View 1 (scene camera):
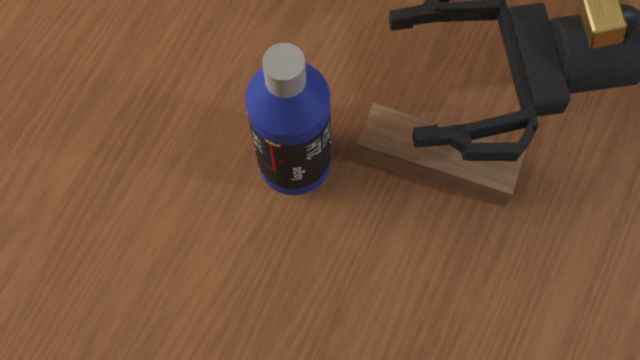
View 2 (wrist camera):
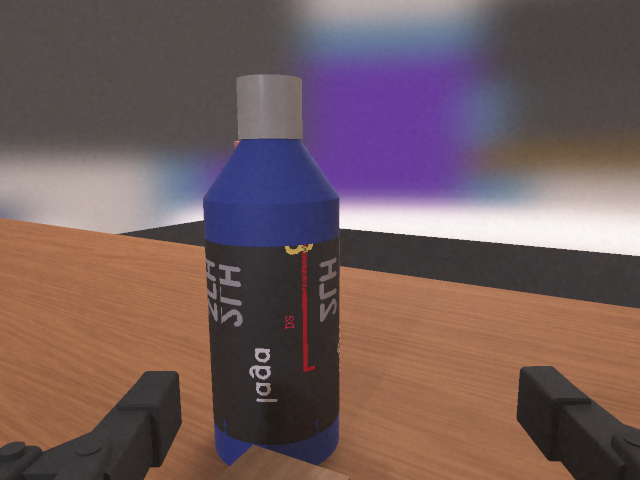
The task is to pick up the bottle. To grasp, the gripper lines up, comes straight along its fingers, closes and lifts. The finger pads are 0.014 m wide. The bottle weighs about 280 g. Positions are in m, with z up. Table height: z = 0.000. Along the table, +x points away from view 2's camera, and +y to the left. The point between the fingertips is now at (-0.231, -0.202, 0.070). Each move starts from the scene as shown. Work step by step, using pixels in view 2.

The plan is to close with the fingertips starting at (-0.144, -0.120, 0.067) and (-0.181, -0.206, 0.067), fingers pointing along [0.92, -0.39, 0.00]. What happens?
Open fingertips: (159, 309) and (353, 338)
Their height above the table: 0.067 m
Way in: clear.
The fingers overlap it by 0.007 m from their tips.
They meet a corner or a slope.
That's too steep for friction to hold.
Answer: It slips out as the fingers close.

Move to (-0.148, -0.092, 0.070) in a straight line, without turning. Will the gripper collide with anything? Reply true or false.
Path of the gripper's tip: (350, 396) to (95, 304)
Height above the table: 0.070 m to 0.070 m
After 0.099 m, a finger hits the bottle at (265, 339).
Answer: true

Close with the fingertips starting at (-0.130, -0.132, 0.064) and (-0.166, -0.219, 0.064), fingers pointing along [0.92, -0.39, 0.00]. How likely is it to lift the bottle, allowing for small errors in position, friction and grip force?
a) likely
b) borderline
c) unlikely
Open fingertips: (195, 304) and (380, 330)
Their height above the table: 0.064 m
Way in: clear.
The fingers overlap it by 0.025 m from their tips.
Width at the pads: 0.058 m
Once gripped, the pads press on it about 15° from head-on.
Weight: about 280 g
Center of mass: (274, 300)
The pads can hold that.
Answer: a

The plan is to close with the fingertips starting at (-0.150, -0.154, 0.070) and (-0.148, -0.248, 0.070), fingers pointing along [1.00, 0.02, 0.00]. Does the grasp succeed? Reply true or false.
Open fingertips: (230, 305) and (439, 303)
Their height above the table: 0.070 m
Way in: a finger hits the bottle at (222, 299).
Answer: false
